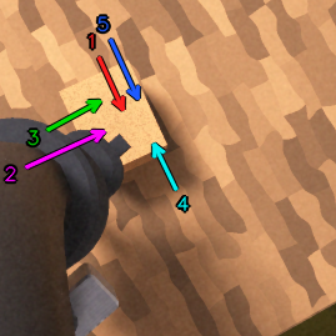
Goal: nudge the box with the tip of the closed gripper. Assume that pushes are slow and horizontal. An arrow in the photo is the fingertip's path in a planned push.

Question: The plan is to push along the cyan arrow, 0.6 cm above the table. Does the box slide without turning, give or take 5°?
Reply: No.
